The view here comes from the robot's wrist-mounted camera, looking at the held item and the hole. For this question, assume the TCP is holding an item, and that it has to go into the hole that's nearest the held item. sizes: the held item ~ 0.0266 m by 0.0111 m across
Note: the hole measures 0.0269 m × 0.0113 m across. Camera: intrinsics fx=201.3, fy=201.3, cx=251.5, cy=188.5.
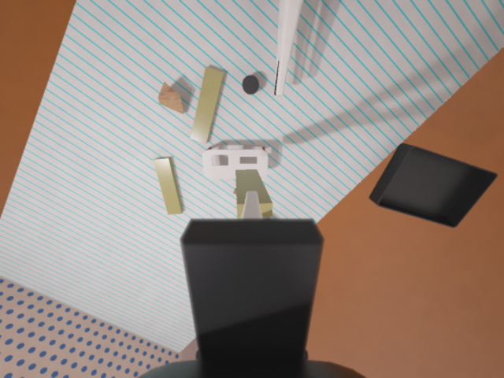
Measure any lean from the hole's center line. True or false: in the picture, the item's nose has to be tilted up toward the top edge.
True
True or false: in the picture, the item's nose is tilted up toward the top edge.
False
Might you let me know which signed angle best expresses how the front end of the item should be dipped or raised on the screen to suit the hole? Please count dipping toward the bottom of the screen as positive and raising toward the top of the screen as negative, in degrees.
-4°
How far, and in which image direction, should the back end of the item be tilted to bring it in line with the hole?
5° to the left
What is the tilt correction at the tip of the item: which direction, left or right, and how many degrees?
Right, 5°
